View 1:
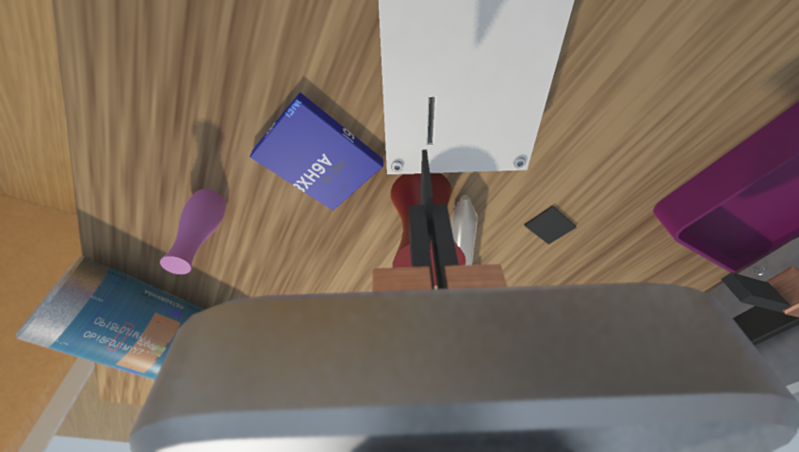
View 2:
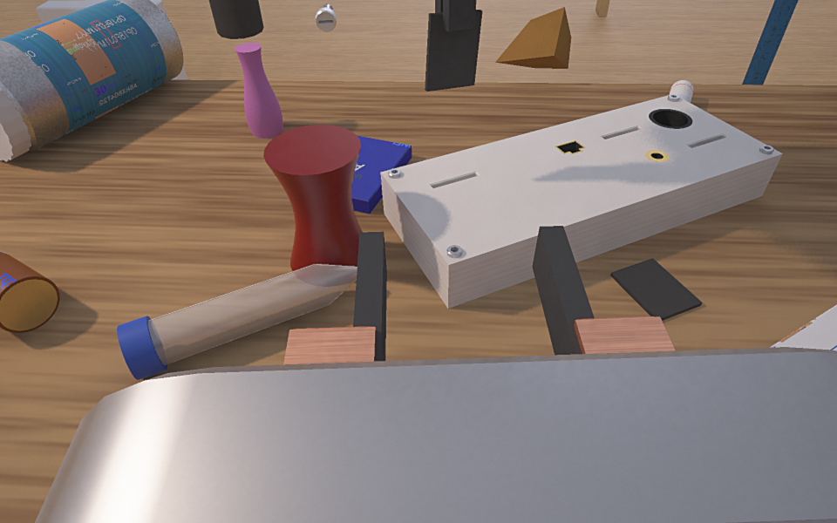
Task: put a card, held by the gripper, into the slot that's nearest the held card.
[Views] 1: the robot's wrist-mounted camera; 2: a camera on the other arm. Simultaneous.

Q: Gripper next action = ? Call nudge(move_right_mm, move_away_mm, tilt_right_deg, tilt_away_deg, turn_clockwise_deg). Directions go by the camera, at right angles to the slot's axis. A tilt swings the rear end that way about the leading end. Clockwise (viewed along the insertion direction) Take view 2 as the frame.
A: nudge(3.1, -6.5, -4, -4, 0)
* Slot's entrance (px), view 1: (431, 121)
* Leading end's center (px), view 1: (423, 176)
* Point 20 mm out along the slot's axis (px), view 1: (435, 143)
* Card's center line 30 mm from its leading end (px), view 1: (427, 223)
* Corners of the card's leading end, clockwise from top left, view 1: (421, 149), (427, 149), (425, 201), (420, 201)
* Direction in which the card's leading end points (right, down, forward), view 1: [0.00, -0.63, 0.78]
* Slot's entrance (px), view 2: (454, 179)
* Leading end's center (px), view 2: (449, 87)
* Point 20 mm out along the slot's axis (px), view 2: (455, 144)
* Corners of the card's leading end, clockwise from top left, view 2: (424, 90), (472, 84), (474, 85), (426, 91)
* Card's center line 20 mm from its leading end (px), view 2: (453, 41)
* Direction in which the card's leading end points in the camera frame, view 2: [-0.04, 0.78, 0.62]
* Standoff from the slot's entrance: 44.6 mm
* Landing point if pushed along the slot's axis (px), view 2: (448, 172)
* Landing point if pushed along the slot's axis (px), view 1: (416, 121)
